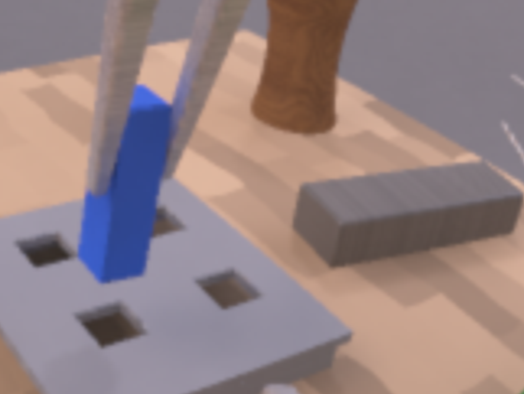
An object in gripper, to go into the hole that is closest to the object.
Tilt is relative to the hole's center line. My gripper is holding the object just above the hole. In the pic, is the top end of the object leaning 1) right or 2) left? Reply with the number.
1
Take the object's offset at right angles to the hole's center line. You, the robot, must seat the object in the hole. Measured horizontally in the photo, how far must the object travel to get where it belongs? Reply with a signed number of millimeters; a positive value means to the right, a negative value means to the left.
+2.1 mm
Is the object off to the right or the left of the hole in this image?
The left
